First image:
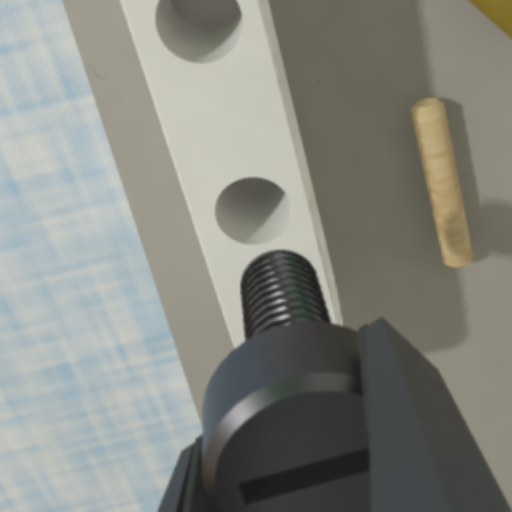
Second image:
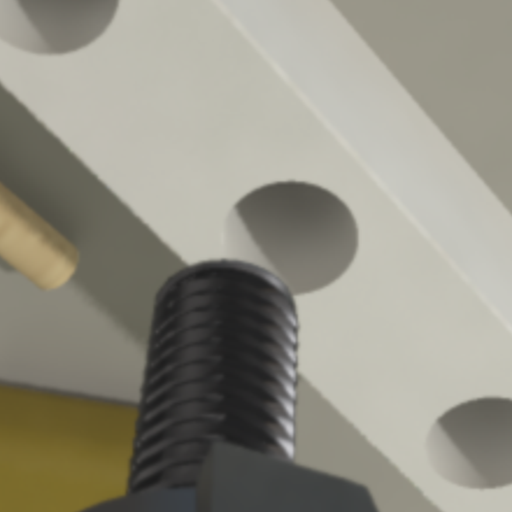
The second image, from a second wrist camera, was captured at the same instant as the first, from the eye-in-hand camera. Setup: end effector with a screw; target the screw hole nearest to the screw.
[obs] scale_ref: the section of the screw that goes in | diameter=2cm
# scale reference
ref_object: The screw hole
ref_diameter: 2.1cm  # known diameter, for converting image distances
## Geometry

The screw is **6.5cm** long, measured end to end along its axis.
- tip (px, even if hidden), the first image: [278, 282]
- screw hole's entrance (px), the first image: [253, 211]
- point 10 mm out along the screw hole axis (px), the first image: [253, 229]
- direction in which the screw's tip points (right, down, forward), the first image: [-0.14, -0.38, 0.92]
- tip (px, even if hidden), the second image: [226, 311]
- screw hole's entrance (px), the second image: [289, 239]
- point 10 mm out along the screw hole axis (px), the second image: [290, 277]
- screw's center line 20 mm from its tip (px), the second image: [216, 418]
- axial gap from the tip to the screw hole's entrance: 24 mm
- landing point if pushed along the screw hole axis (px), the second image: [230, 217]
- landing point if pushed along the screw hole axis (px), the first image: [276, 235]

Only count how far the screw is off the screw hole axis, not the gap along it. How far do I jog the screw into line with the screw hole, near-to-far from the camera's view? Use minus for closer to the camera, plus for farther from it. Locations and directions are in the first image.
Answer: -8 mm

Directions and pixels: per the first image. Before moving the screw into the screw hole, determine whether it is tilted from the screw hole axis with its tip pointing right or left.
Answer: left

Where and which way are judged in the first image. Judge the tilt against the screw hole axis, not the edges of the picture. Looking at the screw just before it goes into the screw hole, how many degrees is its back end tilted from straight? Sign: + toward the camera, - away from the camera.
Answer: +4°

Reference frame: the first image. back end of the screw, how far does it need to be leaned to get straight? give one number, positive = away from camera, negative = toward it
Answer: +4°

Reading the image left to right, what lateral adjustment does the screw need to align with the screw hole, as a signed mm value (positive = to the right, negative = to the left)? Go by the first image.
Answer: -6 mm

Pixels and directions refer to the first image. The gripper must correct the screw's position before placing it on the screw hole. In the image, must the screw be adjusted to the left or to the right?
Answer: To the left

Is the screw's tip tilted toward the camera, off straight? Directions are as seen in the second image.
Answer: Yes.

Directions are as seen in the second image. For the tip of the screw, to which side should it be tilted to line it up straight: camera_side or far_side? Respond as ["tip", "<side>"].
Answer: ["tip", "far_side"]

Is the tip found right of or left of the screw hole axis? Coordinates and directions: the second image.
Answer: left

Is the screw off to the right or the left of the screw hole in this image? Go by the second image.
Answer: The left
